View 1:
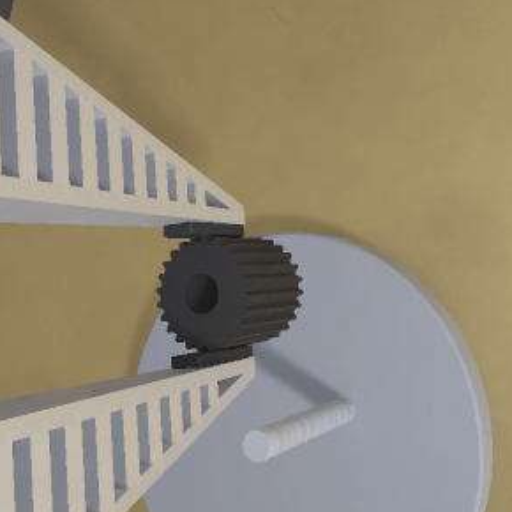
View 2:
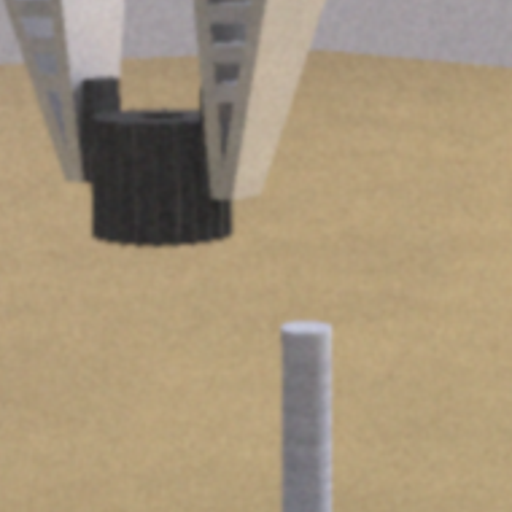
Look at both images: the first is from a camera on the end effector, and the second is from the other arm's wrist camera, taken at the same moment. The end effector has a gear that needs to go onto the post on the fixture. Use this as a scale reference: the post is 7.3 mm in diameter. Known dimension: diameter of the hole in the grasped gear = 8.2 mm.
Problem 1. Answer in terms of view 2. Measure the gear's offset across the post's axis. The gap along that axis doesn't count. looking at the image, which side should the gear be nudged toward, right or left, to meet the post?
right

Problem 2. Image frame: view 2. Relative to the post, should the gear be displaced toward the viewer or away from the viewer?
Toward the viewer

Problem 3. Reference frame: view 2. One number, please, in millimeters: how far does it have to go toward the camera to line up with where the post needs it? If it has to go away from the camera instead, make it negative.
+30.1 mm

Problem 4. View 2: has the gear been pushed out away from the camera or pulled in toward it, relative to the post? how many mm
pushed out away from the camera, 30.1 mm
